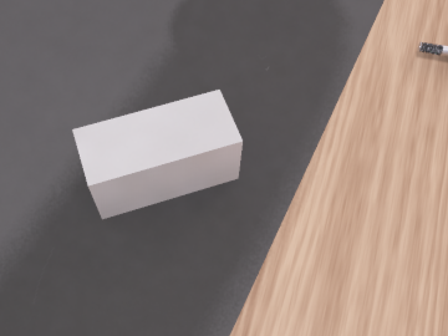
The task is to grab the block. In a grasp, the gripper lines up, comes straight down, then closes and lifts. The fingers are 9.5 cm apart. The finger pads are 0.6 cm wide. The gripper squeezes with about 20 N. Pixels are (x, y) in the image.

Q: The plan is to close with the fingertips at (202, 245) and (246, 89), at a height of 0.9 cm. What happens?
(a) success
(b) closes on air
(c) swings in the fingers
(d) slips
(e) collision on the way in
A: d
